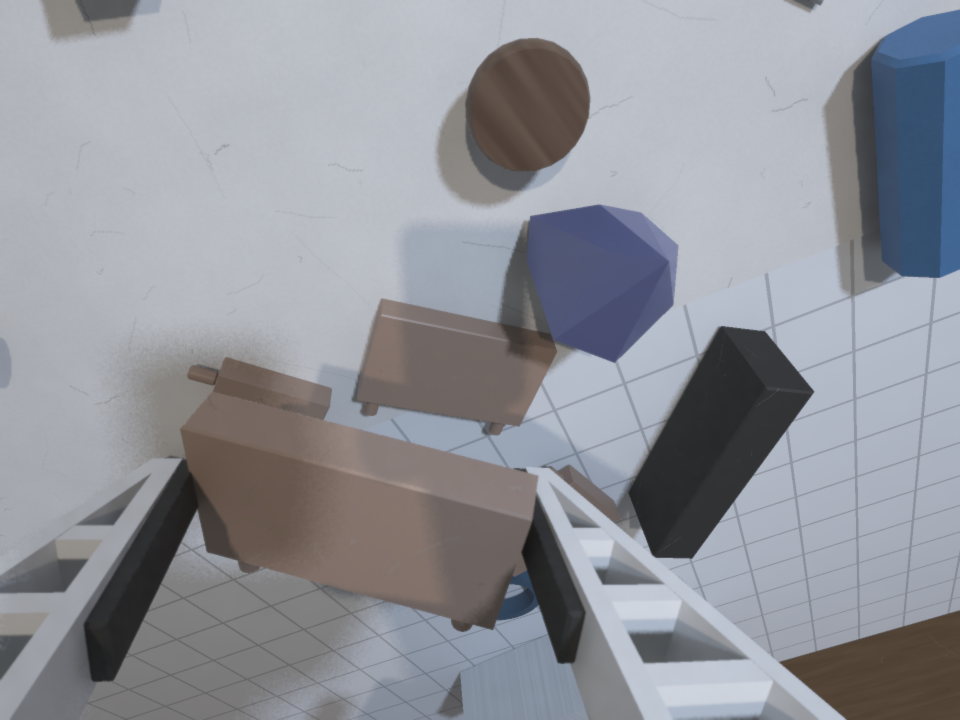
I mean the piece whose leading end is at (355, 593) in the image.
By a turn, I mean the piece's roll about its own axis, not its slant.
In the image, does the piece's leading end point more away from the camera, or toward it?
Away
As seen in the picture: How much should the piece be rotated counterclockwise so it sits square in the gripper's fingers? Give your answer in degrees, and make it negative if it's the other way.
17
